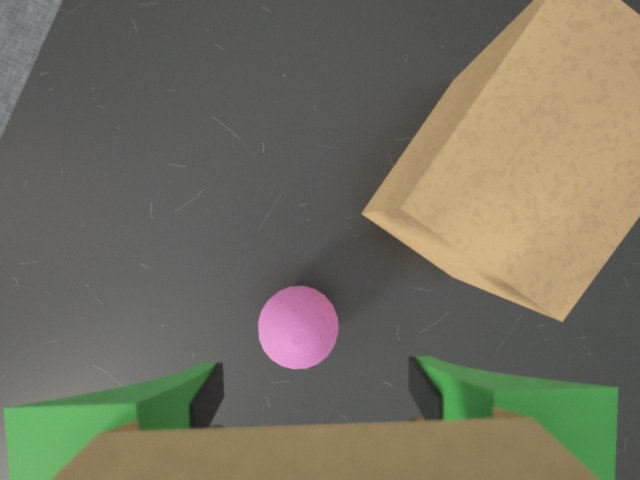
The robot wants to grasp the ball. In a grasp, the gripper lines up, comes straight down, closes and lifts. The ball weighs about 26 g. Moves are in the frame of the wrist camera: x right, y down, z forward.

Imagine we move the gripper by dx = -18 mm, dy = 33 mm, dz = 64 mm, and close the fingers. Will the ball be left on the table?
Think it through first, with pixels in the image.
Open fingertips: (226, 389) and (341, 385)
Their height above the table: 27 mm
Way in: clear.
Between the pads: nothing. They close 4 mm to the side of it.
Answer: Yes

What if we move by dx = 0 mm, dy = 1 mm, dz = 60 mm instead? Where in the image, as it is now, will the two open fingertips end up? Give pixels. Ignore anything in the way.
(258, 331) and (376, 327)

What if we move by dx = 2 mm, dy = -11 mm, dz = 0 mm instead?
(230, 346) and (414, 341)
